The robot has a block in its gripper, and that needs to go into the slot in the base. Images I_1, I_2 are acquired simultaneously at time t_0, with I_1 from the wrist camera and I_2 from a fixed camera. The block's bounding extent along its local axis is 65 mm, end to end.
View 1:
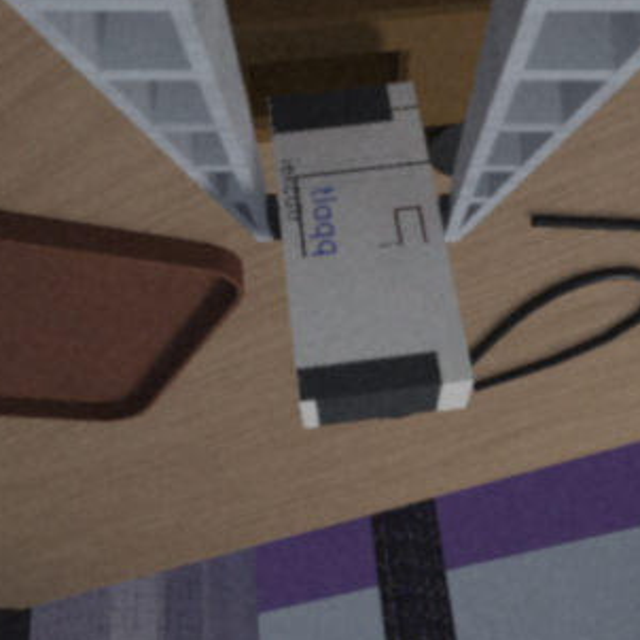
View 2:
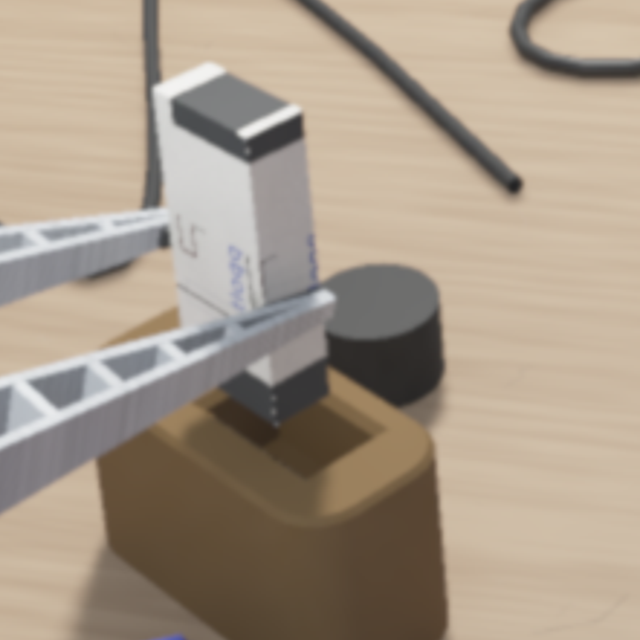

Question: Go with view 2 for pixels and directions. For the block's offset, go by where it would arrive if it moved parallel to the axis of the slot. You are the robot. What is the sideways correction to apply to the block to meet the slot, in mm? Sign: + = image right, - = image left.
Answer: +5.5 mm
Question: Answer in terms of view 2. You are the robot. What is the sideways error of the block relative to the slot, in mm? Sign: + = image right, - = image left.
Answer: -5.5 mm
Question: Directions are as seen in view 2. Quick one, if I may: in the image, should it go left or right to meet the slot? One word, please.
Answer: right
